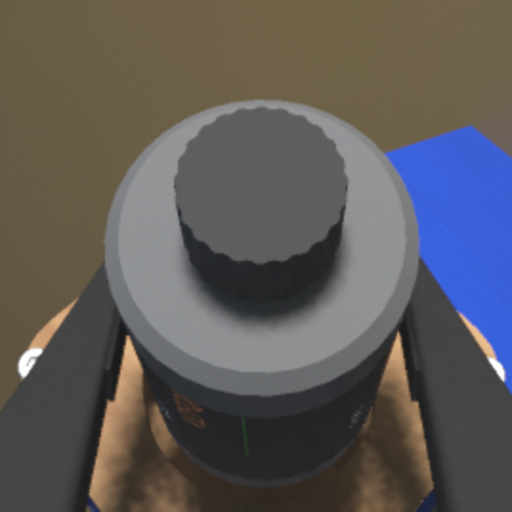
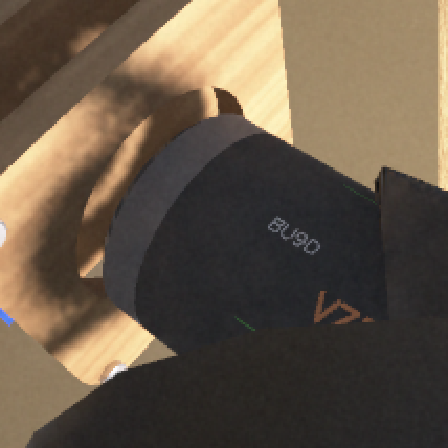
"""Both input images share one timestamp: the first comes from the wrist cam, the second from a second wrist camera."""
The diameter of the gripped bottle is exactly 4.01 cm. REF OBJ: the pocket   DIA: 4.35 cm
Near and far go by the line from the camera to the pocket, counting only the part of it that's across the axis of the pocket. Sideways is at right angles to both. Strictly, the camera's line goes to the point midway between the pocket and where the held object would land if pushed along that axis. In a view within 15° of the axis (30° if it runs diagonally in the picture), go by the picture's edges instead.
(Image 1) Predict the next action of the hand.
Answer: It's lined up and straight, so guide it straight in.
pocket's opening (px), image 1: (259, 373)
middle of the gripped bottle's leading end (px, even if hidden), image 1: (265, 368)
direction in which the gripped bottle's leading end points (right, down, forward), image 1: [0.00, 0.59, 0.81]
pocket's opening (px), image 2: (168, 198)
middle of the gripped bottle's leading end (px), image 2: (178, 210)
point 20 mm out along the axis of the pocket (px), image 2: (257, 258)
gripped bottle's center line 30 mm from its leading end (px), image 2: (318, 303)
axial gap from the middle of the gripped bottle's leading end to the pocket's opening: 2.7 mm
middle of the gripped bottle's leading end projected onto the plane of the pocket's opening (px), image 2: (167, 202)
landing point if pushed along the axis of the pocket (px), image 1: (265, 373)
